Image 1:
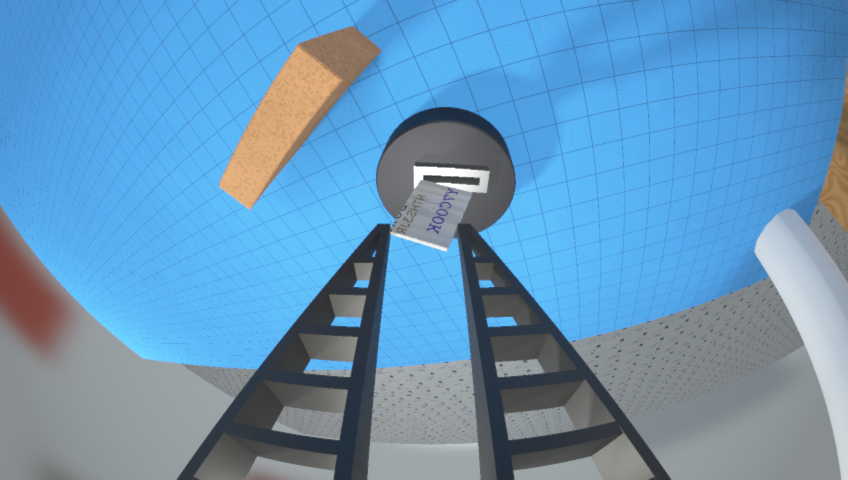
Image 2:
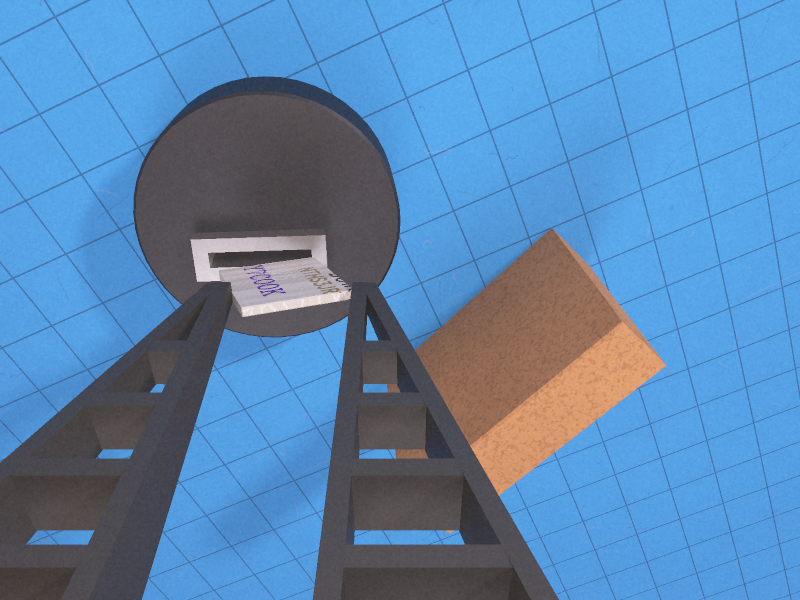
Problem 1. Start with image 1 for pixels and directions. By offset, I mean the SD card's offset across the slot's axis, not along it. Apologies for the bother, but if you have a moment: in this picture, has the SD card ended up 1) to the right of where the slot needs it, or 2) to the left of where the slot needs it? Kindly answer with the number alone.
2
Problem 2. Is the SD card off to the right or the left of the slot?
It's off to the left.
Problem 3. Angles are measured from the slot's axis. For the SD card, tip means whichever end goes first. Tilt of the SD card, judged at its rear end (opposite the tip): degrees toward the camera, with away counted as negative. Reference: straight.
-10°
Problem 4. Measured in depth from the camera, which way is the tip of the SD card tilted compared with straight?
Toward the camera
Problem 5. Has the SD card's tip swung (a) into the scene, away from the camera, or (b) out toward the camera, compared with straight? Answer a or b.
b
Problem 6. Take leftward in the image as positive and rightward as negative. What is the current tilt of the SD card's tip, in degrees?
-17°
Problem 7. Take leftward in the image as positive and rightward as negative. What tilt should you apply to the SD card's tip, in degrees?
17°
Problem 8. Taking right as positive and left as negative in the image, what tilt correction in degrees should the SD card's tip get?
-17°
